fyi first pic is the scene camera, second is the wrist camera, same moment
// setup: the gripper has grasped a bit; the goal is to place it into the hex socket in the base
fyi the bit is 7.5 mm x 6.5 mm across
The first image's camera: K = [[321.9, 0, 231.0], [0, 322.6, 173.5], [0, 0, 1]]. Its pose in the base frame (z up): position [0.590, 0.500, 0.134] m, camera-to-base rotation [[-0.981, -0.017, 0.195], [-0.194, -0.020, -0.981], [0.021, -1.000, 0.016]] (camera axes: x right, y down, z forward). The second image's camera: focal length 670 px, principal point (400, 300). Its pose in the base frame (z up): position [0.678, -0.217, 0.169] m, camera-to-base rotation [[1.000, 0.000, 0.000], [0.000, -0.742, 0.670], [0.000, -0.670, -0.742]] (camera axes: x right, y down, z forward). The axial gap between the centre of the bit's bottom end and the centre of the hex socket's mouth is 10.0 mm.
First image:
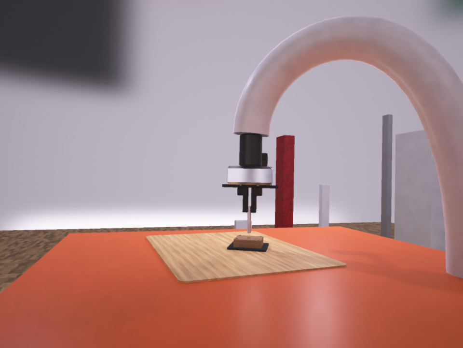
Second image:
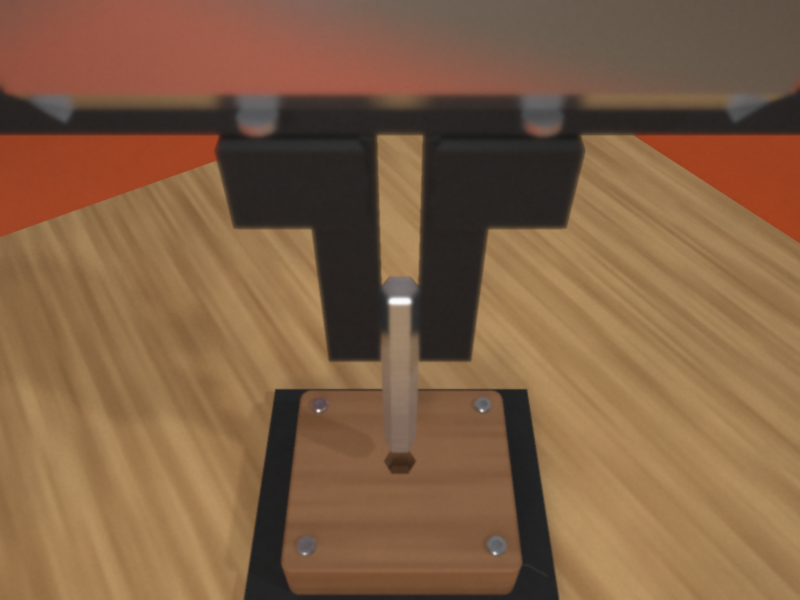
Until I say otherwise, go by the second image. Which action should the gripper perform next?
It's lined up and straight, so guide it straight in.
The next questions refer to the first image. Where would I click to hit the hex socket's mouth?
(248, 238)
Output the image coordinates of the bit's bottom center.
(249, 232)
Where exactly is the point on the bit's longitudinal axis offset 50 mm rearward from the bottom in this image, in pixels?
(249, 207)
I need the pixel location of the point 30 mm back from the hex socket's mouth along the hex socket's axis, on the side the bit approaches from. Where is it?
(249, 222)
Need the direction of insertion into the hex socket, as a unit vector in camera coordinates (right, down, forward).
[-0.02, 1.00, -0.02]
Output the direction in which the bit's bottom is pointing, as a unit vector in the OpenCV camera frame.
[-0.02, 1.00, -0.02]
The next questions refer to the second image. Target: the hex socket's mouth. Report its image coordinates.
(399, 461)
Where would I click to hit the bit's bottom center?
(399, 441)
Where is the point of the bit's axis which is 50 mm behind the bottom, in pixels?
(399, 299)
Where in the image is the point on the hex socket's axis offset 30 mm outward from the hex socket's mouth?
(399, 392)
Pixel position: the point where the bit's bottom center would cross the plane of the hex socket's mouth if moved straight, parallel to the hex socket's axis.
(399, 461)
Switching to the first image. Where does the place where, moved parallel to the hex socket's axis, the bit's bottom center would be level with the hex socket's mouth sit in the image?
(248, 237)
